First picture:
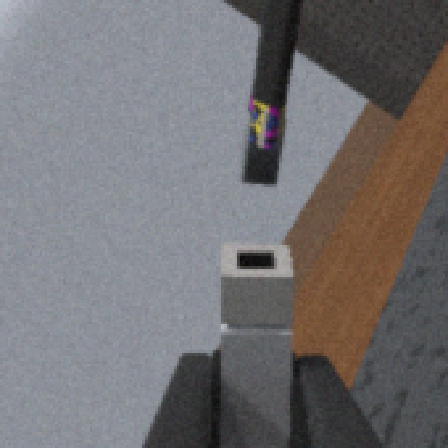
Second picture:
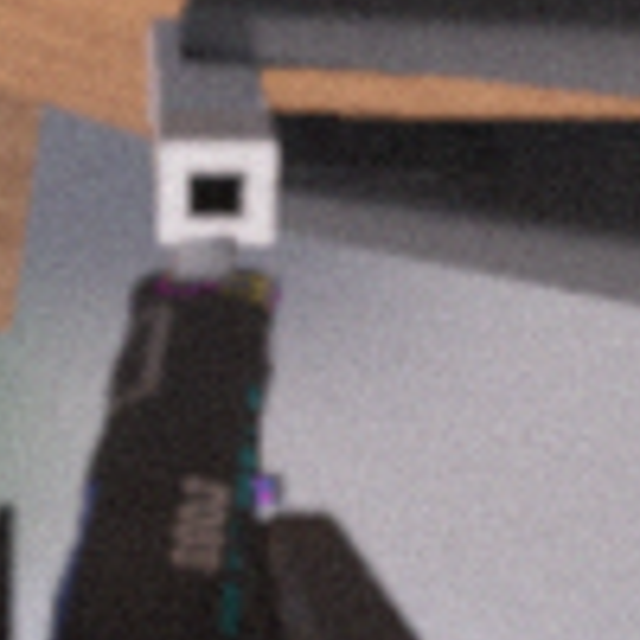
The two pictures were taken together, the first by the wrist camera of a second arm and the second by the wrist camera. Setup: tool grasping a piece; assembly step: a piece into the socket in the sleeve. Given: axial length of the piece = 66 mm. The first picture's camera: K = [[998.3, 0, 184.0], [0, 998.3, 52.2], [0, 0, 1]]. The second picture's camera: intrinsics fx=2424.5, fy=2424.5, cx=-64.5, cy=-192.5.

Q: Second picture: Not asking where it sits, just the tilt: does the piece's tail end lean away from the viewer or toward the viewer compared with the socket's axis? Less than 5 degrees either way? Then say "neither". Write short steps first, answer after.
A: Leading end at [210, 262]
30 mm back along its center line: [175, 460]
If it were straight, that would be at [239, 526]
The difference has a component of 66.0 px toward the viewer
At about 14.71 px/mm, that's 66.0 / 14.71 = 4.5 mm
Its tail end leans asin(4.5 / 30) = 9° that way, so its leading end points away from the viewer
Final answer: Toward

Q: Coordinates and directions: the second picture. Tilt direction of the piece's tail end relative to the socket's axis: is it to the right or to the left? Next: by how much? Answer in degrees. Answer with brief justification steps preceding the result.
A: Leading end at [210, 262]
30 mm back along its center line: [175, 460]
If it were straight, that would be at [239, 526]
The difference has a component of 55.9 px to the left
At about 17.35 px/mm, that's 55.9 / 17.35 = 3.2 mm
Its tail end leans asin(3.2 / 30) = 6° that way, so its leading end points to the right
Final answer: 6 degrees left
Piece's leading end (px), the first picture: [256, 179]
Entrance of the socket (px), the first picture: [255, 259]
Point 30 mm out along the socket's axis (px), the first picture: [259, 10]
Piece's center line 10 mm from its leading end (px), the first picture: [268, 96]
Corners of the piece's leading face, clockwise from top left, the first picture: [236, 173], [271, 177], [276, 187], [240, 183]
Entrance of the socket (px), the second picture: [217, 195]
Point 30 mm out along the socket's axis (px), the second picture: [246, 430]
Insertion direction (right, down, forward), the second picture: [0.05, -0.33, 0.94]
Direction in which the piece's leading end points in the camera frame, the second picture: [0.18, -0.20, 0.96]
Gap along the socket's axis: 9.7 mm
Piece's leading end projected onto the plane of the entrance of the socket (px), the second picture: [202, 195]
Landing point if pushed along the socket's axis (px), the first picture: [255, 255]
